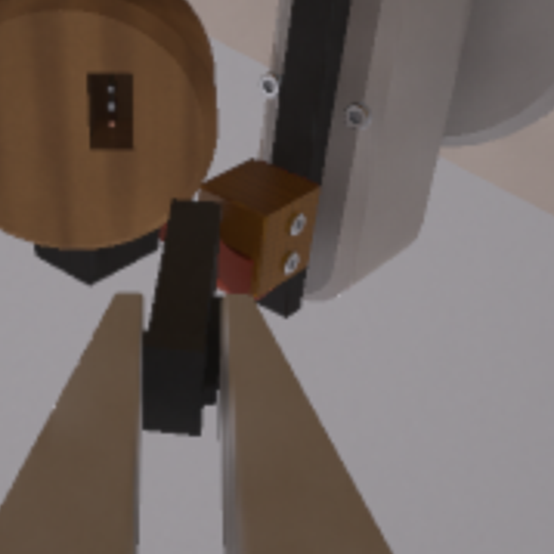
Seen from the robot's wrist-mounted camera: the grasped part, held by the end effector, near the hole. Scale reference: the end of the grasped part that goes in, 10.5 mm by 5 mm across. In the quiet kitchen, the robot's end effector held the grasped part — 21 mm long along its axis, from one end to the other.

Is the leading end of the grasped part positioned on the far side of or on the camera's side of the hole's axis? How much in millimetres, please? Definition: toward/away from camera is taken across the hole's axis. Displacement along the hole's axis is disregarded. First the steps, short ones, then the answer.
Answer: Tip at (195, 236), hole at (110, 112)
Gap along the axis ≈ 27.3 mm
Pushed straight in, it lands at (192, 111)
Its miss has a component of 3.9 px towards the camera
Scale that way ≈ 7.04 px/mm
Offset = 3.9 / 7.04 = 0.6 mm
Answer: 0.6 mm to the camera's side
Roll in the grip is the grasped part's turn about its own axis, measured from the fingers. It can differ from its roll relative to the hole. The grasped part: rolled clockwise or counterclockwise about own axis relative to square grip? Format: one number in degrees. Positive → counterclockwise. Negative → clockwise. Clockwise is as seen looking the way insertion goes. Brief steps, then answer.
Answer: Across its tip, its midline runs from (172, 234) to (219, 238)
Square in the fingers, that would run from (172, 234) to (219, 238)
So it's rolled about 0°
Answer: 0
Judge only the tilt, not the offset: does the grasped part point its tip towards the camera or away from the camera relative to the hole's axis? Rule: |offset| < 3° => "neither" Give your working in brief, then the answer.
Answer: Tip at (195, 236)
20 mm back along its center line: (172, 386)
If it were straight, that would be at (199, 366)
The difference has a component of 23.2 px away from the camera
At about 8.3 px/mm, that's 23.2 / 8.3 = 2.8 mm
Its rear end leans asin(2.8 / 20) = 8° that way, so its tip points towards the camera
Answer: towards
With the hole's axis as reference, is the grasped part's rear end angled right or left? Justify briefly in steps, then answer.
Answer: Tip at (195, 236)
20 mm back along its center line: (172, 386)
If it were straight, that would be at (199, 366)
The difference has a component of 24.3 px left
At about 11.2 px/mm, that's 24.3 / 11.2 = 2.2 mm
Its rear end leans asin(2.2 / 20) = 6° that way, so its tip points right
Answer: left
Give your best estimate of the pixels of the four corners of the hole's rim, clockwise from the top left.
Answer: (86, 72), (132, 72), (133, 150), (90, 150)
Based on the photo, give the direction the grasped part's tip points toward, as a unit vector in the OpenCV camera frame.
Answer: [0.16, -0.67, 0.72]
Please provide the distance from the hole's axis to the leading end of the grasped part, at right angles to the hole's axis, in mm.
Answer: 10.3
